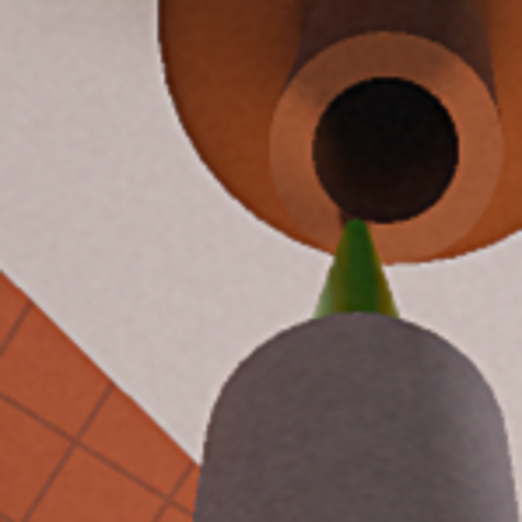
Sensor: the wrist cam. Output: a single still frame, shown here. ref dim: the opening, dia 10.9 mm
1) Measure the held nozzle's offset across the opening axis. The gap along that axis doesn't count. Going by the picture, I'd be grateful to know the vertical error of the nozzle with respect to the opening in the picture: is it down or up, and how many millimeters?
Down, 6.1 mm

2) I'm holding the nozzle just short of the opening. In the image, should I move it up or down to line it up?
up

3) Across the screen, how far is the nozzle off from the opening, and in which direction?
2.0 mm to the left

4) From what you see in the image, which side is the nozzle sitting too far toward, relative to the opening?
The left

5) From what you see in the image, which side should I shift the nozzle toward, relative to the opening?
The right

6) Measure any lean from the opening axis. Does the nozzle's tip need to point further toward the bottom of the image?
Yes

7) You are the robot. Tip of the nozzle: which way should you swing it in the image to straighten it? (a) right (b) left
a

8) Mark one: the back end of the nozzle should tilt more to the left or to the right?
left

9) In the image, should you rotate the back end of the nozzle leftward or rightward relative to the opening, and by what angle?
Leftward, 2°
